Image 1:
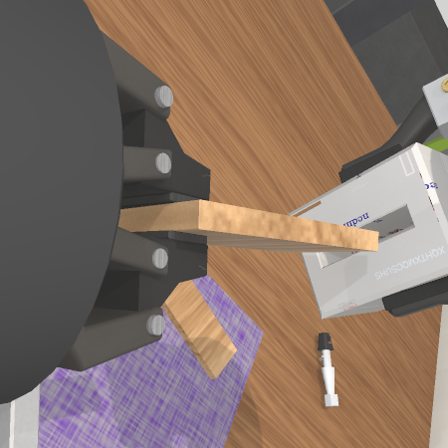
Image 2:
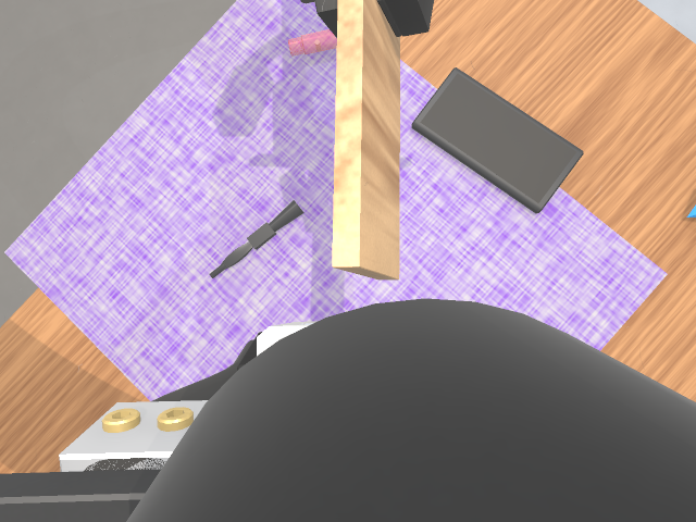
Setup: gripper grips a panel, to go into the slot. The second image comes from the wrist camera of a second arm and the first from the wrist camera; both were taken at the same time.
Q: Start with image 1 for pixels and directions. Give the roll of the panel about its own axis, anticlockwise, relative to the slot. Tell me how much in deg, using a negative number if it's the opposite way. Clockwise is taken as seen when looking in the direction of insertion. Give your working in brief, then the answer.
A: Across its leading end, its midline runs from [330, 252] to [330, 234]
Matched to the slot, that would run from [333, 251] to [327, 234]
So it's rolled about 21° clockwise
=> -21
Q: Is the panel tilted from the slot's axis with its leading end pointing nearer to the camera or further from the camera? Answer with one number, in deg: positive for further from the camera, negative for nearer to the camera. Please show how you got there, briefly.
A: If it were straight, the panel would be seen about 31° from end-on
It's seen about 32° from end-on
Its back end leans 32 - 31 = 1° further from the camera, so its leading end points nearer to the camera
=> -1
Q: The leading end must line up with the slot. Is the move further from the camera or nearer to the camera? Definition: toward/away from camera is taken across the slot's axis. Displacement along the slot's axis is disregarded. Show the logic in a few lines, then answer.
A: Image 1: leading end at [330, 243], slot at [361, 238]
Image 2: leading end at [370, 274], slot at [372, 321]
Let g be the gap along the axis, d the offset away from image 1's camera, and s the offset downward in image 1
s ≈ 2.7 mm
In image 1 it looks 11.0 mm out along the axis: 0.47 g + 0.88 d - 0.01 s = 11.0
In image 2 it looks 12.8 mm out along the axis: 1.0 g + 0.01 d + 0.01 s = 12.8
Solving: g = 12.7 mm, d = 5.7 mm
=> Nearer
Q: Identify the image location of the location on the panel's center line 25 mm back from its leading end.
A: [291, 237]
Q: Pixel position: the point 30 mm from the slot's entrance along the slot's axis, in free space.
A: [318, 234]
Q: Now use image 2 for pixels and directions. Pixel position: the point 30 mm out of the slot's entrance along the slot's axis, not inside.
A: [369, 207]
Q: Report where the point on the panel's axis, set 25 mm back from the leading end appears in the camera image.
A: [371, 185]
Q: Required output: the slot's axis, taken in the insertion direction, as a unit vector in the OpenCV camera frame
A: [0.02, 0.99, -0.12]
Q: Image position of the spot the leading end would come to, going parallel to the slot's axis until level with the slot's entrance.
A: [371, 321]
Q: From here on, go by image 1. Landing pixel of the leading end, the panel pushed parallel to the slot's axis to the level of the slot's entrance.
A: [347, 244]
